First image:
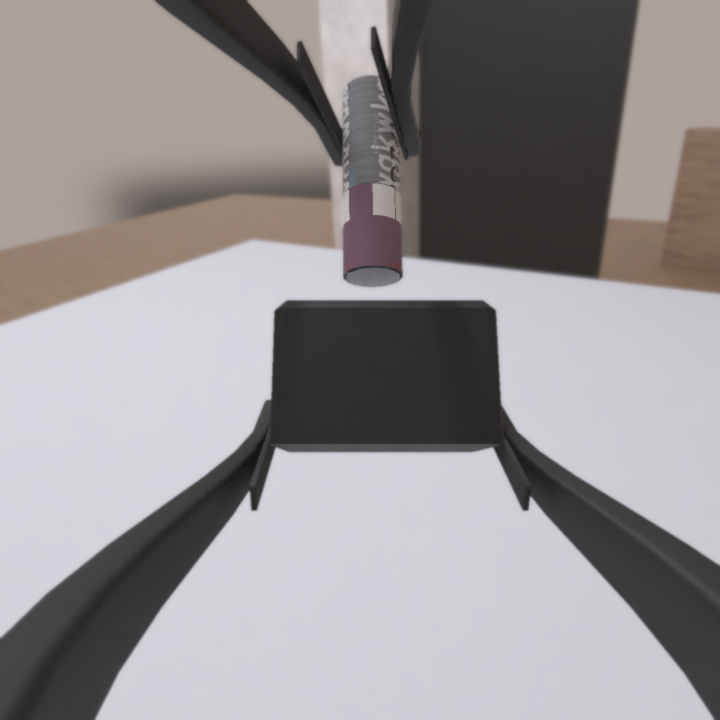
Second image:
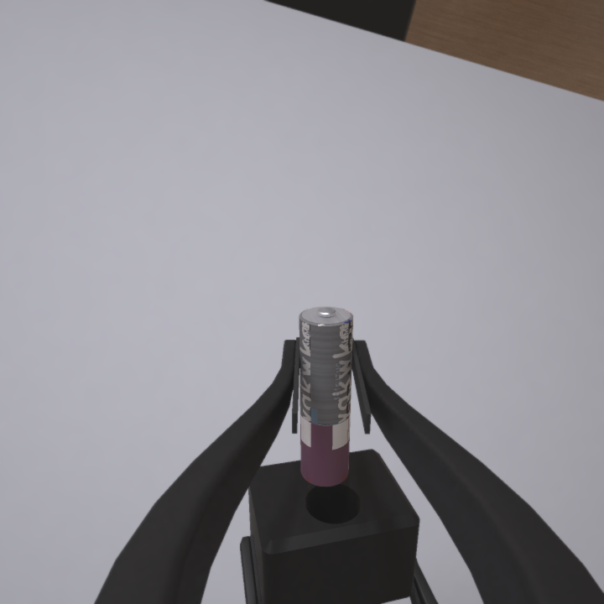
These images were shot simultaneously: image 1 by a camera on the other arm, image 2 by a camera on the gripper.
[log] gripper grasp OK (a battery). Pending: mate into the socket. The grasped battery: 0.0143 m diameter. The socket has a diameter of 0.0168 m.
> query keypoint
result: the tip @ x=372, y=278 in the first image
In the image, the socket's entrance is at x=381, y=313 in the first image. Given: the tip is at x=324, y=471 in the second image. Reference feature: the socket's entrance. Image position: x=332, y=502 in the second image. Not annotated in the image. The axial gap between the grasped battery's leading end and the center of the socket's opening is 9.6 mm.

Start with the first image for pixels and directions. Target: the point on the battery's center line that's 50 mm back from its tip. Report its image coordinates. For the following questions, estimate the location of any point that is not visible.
x=370, y=93

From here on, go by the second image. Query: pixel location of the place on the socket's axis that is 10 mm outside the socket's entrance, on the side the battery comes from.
x=333, y=474

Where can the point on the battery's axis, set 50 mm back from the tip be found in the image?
x=326, y=314

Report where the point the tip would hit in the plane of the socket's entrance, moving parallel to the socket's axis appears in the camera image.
x=324, y=496

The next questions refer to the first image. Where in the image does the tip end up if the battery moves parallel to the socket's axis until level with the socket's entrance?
x=373, y=316

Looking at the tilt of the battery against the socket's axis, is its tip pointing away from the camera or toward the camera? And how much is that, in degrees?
Away, 0.1°

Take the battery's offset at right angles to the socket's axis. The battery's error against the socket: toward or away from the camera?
Away

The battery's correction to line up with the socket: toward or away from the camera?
Toward

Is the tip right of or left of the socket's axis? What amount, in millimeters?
Left, 2.0 mm

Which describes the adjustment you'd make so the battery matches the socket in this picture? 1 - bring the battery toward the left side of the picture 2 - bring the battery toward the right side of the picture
2
